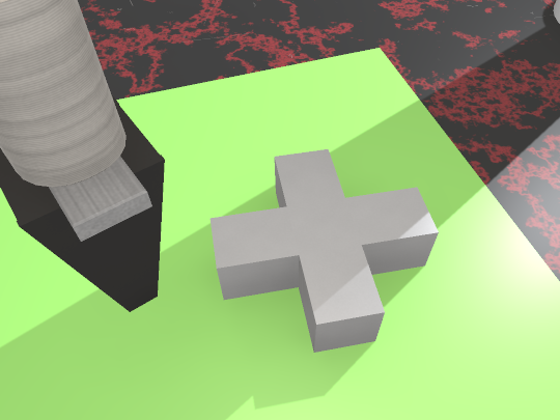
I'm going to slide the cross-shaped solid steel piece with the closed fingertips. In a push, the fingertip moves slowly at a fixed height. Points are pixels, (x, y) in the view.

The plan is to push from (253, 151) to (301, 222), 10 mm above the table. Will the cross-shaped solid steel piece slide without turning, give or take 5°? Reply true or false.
true
